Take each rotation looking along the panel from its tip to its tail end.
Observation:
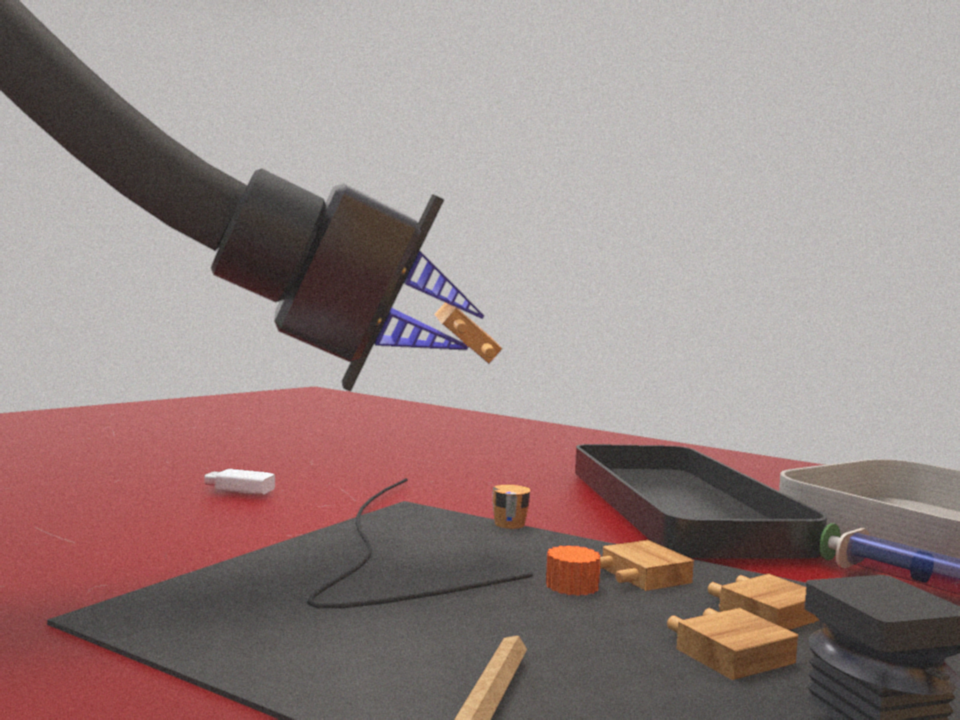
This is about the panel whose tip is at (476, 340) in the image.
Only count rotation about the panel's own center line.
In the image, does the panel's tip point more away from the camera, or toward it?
toward

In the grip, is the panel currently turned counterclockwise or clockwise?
clockwise

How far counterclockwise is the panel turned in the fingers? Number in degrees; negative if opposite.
-15
